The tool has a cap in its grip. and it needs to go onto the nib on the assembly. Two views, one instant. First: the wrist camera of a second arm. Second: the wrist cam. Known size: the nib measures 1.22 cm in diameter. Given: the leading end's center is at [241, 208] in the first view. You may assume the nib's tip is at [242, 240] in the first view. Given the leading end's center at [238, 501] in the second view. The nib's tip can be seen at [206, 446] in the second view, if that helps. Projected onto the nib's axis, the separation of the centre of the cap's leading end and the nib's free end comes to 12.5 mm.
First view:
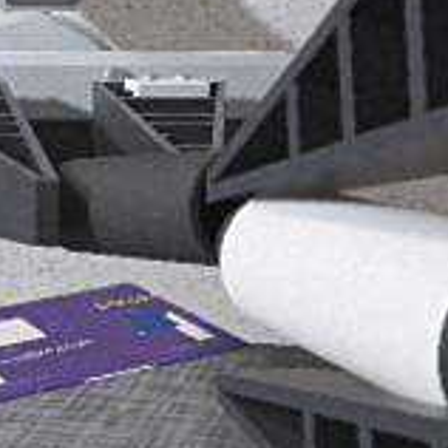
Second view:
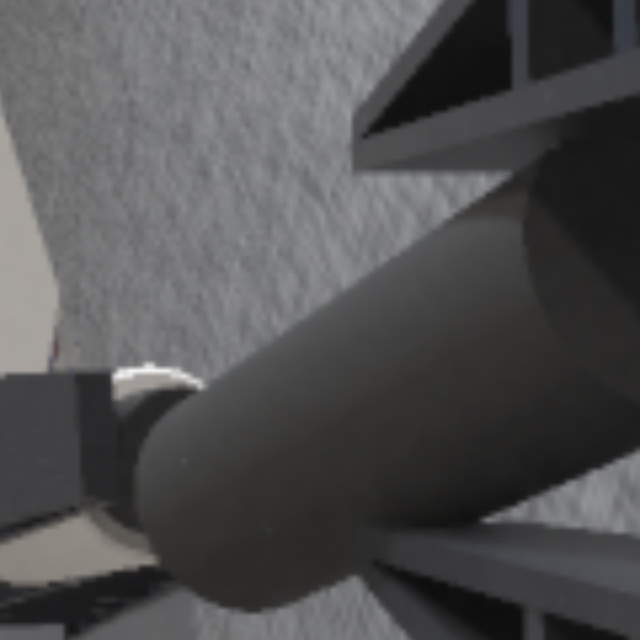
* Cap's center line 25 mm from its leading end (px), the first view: [151, 207]
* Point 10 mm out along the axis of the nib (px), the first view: [211, 229]
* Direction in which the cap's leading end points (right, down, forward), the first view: [0.34, 0.02, -0.94]
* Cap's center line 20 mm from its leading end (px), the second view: [374, 425]
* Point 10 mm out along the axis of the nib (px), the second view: [251, 432]
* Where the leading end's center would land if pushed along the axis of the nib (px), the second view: [181, 514]
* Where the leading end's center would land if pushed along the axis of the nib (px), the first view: [283, 220]

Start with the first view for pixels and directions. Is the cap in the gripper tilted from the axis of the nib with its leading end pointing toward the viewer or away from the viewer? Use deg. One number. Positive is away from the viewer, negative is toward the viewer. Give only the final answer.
7

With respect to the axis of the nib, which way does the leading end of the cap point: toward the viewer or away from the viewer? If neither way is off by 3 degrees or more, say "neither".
Away

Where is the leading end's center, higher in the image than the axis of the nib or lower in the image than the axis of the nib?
Higher

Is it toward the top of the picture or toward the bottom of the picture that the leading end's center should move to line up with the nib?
Down

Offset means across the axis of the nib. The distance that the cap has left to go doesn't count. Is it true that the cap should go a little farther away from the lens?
No

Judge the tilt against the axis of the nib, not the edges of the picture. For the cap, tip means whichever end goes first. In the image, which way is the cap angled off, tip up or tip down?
Tip up

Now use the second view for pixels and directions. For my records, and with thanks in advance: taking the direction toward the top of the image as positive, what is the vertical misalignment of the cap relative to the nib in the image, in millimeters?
-5 mm

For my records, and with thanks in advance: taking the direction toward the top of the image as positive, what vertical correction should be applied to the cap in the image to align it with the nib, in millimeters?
+5 mm

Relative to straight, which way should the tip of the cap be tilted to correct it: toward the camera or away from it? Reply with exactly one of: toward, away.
away
